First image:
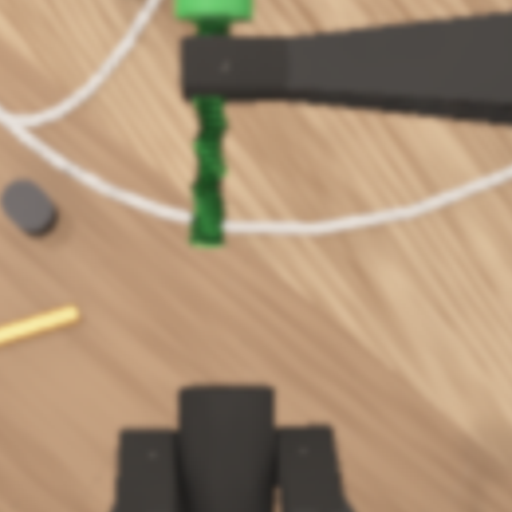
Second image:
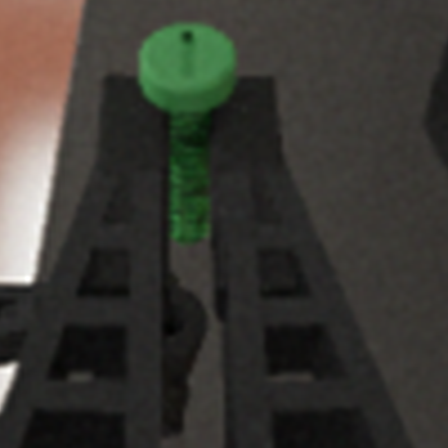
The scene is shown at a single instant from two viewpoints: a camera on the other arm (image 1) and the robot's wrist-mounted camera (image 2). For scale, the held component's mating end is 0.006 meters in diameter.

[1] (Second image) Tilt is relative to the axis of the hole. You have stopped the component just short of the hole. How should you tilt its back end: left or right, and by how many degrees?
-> Right, 9.3°
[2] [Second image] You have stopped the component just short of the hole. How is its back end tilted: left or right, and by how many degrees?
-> Left, 9.3°
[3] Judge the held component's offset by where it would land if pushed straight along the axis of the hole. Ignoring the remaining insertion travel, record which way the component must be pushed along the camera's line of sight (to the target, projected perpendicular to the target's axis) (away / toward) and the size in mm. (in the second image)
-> Toward, 3 mm
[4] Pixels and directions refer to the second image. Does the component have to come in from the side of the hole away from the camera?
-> Yes
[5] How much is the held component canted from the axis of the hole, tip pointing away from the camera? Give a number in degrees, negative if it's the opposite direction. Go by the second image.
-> 4.5
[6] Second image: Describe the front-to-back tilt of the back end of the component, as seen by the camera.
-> Leaning toward the camera
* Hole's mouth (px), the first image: [226, 386]
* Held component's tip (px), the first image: [207, 245]
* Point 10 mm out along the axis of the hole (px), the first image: [226, 317]
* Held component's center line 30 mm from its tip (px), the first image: [213, 38]
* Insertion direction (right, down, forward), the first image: [0.01, 0.99, -0.15]
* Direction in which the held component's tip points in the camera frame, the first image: [-0.03, 1.00, 0.03]
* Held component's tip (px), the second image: [188, 229]
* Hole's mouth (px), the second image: [164, 317]
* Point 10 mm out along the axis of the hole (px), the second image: [174, 283]
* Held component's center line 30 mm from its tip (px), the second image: [188, 93]
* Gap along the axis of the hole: 0.021 m
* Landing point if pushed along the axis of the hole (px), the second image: [165, 303]
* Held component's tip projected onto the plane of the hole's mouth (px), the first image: [208, 386]
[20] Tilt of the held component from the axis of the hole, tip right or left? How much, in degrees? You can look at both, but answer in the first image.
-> Left, 2.2°
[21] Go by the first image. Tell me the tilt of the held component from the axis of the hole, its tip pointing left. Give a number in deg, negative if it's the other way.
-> 2.2
